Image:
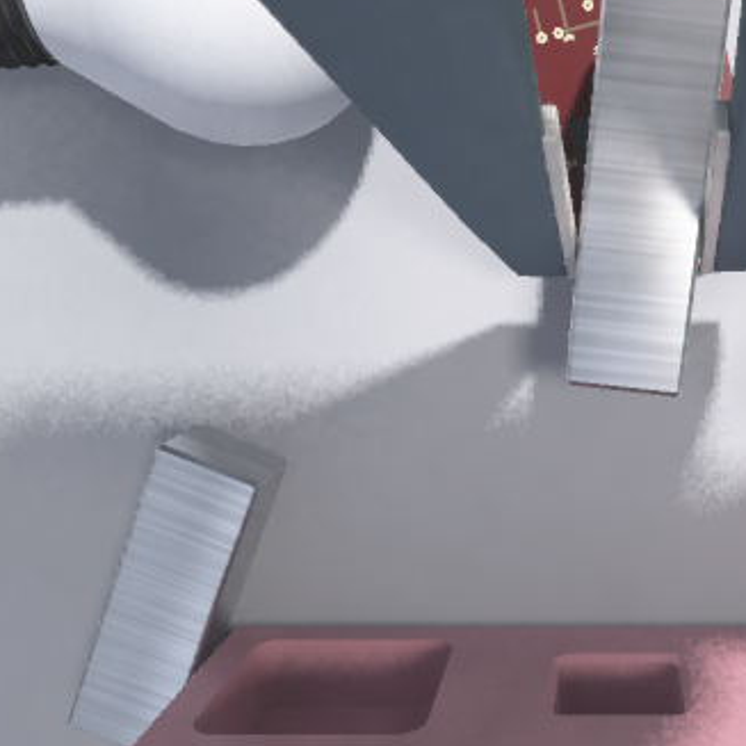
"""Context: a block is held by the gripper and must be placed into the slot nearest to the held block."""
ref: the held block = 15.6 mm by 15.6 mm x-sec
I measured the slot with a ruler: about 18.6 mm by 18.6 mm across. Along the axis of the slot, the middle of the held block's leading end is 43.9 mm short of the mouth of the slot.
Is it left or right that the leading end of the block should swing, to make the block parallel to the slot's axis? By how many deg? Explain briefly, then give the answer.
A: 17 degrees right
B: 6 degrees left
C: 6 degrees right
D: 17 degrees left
Leading end at [623, 381]
30 mm back along its center line: [648, 156]
If it were straight, that would be at [624, 155]
The difference has a component of 24.1 px right
At about 7.61 px/mm, that's 24.1 / 7.61 = 3.2 mm
Its back end leans asin(3.2 / 30) = 6° that way, so its leading end points left
Final answer: C
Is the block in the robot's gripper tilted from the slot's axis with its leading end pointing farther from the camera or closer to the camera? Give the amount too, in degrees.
0 degrees
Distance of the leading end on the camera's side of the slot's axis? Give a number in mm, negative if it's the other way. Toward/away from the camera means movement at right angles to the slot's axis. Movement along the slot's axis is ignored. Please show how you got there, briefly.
Leading end at [623, 381], slot at [619, 682]
Gap along the axis ≈ 43.9 mm
Pushed straight in, it lands at [622, 669]
Its miss has a component of 12.8 px farther from the camera
Scale that way ≈ 2.91 px/mm
Offset = 12.8 / 2.91 = 4.4 mm
Final answer: -4.4
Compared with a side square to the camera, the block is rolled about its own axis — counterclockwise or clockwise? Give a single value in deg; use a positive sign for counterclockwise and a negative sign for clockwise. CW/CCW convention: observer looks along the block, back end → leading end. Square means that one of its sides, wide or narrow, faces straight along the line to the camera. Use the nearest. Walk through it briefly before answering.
Across its leading end, its midline runs from [573, 375] to [674, 387]
Square to the camera, that would run from [573, 375] to [674, 387]
So it's rolled about 0°
Final answer: 0
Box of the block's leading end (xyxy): [569, 367, 675, 396]
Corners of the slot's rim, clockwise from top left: [559, 656], [678, 656], [686, 711], [552, 712]
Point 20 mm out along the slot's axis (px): [619, 554]
